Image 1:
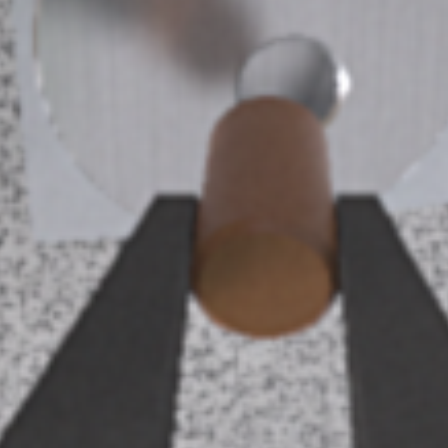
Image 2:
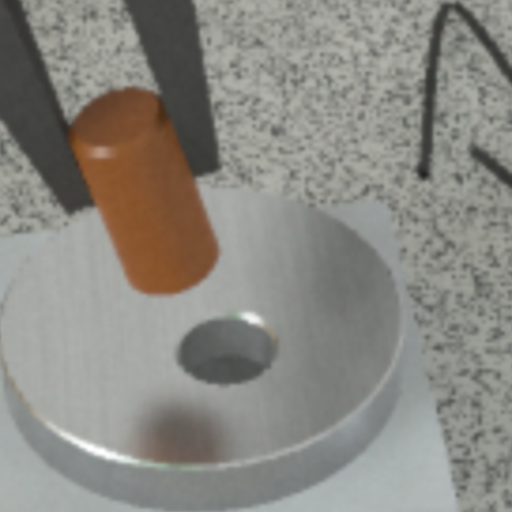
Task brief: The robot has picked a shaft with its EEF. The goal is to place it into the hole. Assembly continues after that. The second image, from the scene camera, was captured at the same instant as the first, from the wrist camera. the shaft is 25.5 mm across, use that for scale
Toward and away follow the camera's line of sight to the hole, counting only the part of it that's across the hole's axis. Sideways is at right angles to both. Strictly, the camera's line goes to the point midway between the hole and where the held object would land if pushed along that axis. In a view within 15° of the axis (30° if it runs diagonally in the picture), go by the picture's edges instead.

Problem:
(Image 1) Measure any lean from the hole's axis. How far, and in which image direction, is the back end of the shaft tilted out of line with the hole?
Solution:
12° to the left
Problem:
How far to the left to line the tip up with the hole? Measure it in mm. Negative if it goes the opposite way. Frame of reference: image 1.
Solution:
-10.7
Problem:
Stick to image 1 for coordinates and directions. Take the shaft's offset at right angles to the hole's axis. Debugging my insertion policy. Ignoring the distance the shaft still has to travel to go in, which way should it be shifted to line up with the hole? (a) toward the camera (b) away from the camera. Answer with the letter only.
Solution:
b
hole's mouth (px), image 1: (291, 90)
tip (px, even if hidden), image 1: (268, 146)
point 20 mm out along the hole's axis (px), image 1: (311, 124)
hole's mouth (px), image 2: (226, 347)
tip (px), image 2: (174, 265)
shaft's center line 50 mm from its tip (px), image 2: (118, 123)
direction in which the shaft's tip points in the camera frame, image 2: [0.29, 0.70, 0.65]
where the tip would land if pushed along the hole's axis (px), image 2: (180, 349)
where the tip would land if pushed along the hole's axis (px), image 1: (241, 91)
